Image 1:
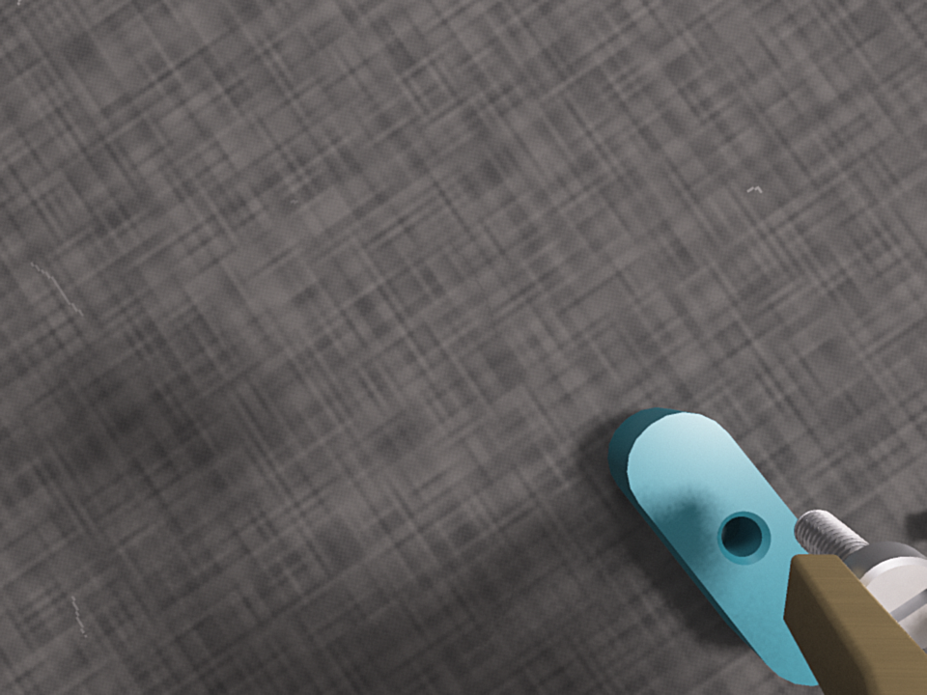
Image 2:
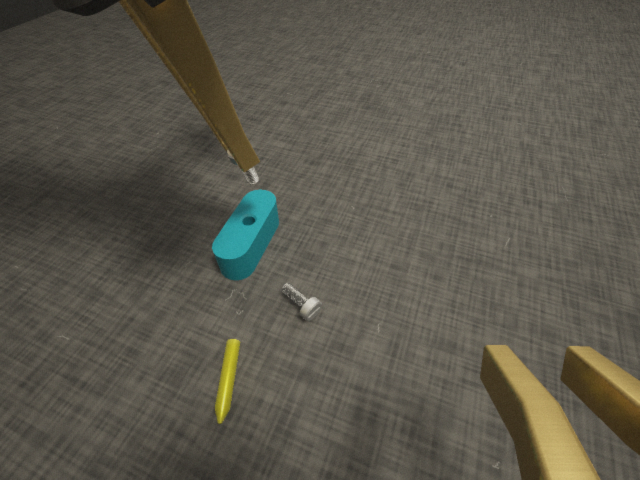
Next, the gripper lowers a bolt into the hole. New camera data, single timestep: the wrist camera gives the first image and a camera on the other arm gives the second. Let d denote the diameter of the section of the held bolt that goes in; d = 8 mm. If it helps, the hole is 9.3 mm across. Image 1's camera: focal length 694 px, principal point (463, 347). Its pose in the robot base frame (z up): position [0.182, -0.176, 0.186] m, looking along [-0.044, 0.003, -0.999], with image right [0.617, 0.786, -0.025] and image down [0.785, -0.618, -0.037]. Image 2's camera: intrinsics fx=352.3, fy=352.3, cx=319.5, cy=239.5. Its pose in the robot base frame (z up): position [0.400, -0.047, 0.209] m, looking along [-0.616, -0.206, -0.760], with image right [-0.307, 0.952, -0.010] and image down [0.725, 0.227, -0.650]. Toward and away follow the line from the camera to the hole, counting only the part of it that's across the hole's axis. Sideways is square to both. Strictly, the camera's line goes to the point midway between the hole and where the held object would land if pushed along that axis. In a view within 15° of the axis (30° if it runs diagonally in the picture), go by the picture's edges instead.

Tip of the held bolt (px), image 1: (814, 529)
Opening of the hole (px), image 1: (744, 538)
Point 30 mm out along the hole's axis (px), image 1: (805, 576)
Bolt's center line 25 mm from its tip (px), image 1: (896, 600)
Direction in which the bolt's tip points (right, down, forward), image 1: [0.02, -0.16, 0.99]
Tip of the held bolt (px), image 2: (253, 180)
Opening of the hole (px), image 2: (248, 219)
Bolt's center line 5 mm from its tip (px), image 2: (250, 175)
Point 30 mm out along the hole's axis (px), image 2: (240, 187)
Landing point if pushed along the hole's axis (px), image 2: (260, 214)
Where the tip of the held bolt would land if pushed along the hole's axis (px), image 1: (746, 497)

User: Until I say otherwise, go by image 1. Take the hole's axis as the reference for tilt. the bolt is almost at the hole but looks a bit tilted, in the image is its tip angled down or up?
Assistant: its tip is angled up.

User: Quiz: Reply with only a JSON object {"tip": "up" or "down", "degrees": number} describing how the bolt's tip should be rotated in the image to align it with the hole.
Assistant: {"tip": "down", "degrees": 10}

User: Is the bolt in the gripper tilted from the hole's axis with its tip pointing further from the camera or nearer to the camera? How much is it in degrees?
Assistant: Nearer, 6°

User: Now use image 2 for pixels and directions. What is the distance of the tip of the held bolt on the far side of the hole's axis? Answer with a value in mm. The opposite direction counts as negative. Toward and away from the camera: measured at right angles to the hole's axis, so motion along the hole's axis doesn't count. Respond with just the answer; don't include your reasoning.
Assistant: 2.4

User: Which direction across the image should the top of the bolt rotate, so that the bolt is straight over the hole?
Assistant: Right

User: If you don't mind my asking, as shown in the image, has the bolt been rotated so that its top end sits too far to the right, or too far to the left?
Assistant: Its top end sits 11° too far to the left.
